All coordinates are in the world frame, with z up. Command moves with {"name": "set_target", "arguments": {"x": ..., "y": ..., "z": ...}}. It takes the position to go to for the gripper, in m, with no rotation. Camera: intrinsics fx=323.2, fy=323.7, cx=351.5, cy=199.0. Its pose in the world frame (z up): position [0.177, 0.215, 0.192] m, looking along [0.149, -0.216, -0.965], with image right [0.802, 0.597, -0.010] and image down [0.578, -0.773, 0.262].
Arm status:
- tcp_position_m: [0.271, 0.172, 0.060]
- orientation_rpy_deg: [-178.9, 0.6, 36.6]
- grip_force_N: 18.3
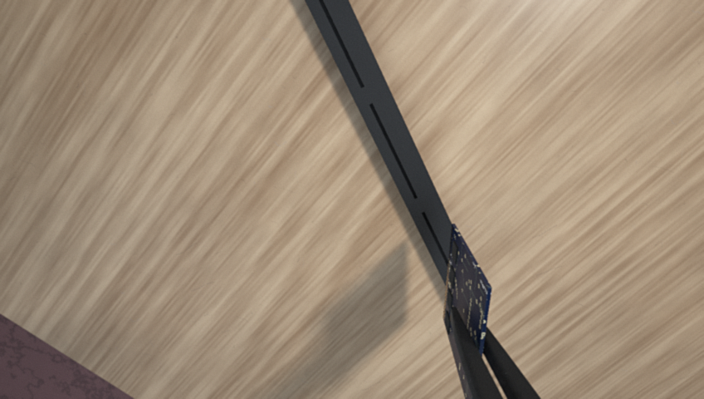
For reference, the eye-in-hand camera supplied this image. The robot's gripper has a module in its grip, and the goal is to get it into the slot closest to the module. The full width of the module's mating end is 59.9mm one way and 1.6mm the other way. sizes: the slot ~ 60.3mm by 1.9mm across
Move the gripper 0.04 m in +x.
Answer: {"name": "set_target", "arguments": {"x": 0.311, "y": 0.172, "z": 0.060}}
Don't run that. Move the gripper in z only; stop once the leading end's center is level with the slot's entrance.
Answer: {"name": "set_target", "arguments": {"x": 0.271, "y": 0.172, "z": 0.041}}
